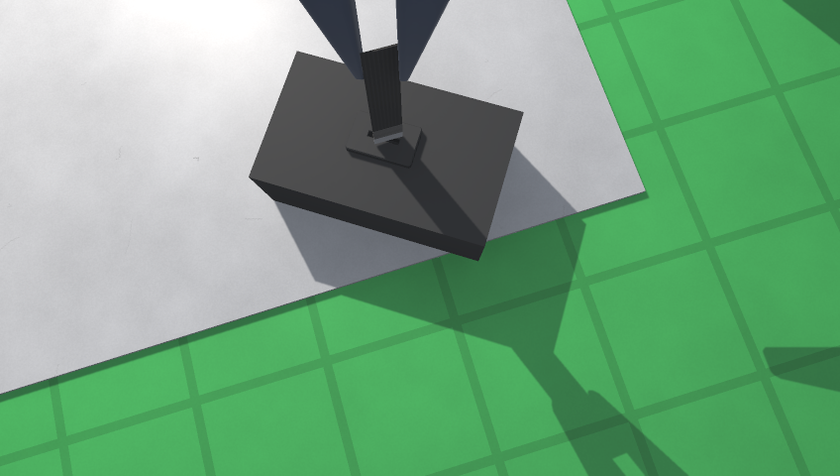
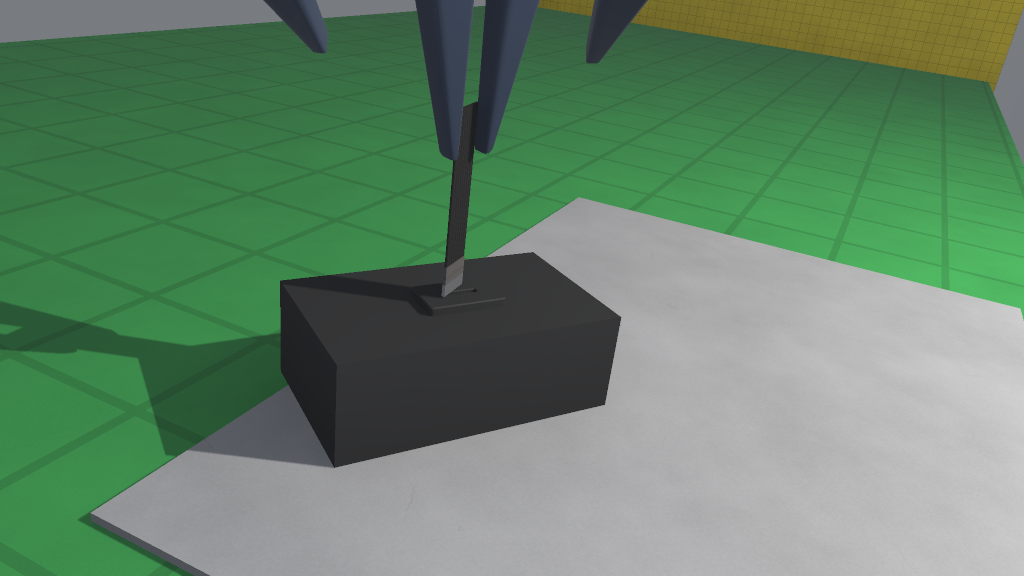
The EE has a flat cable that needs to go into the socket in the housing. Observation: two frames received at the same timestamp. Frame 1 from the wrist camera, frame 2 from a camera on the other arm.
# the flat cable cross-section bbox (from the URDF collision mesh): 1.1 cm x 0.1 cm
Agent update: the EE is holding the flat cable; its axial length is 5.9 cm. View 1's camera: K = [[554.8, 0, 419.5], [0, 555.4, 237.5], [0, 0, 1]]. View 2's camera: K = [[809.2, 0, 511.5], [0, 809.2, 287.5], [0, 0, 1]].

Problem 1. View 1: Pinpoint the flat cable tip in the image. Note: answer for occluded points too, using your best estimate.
(388, 139)
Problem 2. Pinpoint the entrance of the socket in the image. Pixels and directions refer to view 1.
(383, 137)
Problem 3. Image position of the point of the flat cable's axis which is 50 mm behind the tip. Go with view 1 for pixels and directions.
(381, 66)
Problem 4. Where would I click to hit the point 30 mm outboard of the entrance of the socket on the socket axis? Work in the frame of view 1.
(374, 102)
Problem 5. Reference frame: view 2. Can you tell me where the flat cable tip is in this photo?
(451, 289)
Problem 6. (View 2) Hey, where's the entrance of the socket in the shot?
(458, 292)
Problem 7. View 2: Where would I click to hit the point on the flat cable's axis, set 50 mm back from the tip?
(465, 136)
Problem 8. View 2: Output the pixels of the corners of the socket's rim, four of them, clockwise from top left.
(439, 293), (473, 288), (476, 291), (442, 295)
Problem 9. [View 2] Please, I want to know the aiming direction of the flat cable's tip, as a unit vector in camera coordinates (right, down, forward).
[-0.11, 0.88, 0.47]
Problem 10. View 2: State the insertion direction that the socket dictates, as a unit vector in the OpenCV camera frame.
[-0.11, 0.90, 0.41]
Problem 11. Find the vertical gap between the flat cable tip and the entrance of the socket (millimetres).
0.9 mm
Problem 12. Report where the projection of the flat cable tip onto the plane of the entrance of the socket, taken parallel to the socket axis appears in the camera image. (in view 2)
(451, 292)
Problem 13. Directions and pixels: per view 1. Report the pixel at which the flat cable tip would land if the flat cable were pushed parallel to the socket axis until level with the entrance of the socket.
(388, 139)
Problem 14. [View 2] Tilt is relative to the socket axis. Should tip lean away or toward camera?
toward
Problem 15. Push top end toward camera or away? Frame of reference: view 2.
away
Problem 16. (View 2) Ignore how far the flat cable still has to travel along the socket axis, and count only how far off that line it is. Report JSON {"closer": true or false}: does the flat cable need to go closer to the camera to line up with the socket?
{"closer": false}
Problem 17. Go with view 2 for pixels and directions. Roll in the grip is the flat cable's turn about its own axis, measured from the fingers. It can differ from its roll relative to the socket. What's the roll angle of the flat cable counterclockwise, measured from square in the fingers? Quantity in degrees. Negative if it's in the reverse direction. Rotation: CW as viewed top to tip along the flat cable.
19.1
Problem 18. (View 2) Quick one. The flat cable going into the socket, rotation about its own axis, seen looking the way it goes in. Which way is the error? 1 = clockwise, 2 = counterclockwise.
2
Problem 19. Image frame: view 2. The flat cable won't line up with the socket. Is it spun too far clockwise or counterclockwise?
It's spun 34.2° too far counterclockwise.
